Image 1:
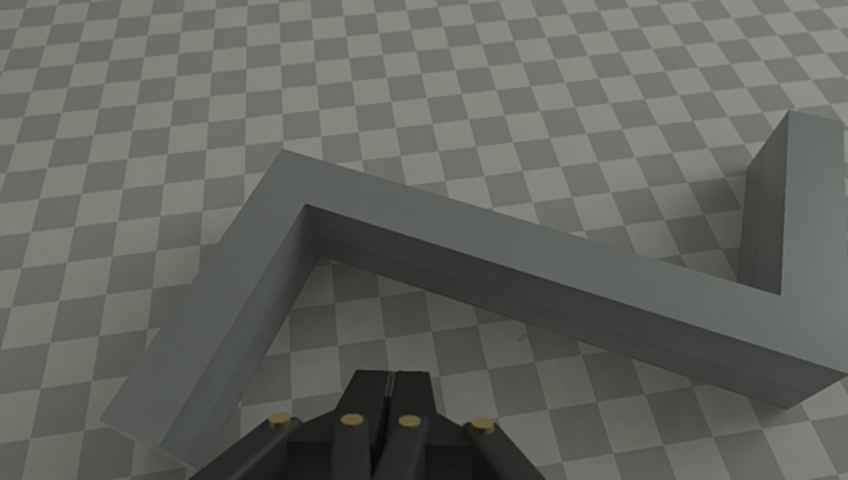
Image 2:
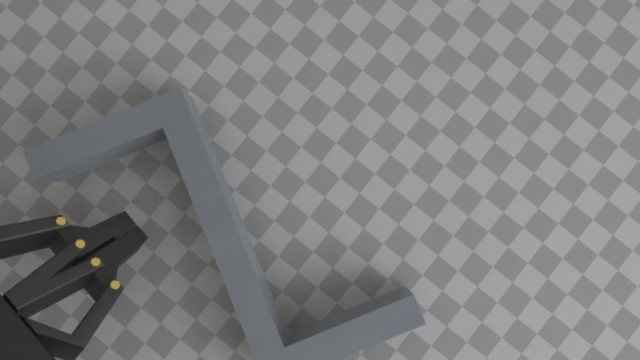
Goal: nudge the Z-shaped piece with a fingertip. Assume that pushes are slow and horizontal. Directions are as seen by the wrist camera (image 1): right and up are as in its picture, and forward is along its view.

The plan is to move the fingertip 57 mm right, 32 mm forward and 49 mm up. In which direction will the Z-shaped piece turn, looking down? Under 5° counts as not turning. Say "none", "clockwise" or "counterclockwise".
none

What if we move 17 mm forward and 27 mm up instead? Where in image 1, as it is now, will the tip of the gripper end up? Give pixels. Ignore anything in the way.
(395, 298)

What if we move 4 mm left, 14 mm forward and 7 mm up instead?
(380, 366)

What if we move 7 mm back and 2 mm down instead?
(390, 421)

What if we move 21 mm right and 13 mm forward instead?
(468, 392)
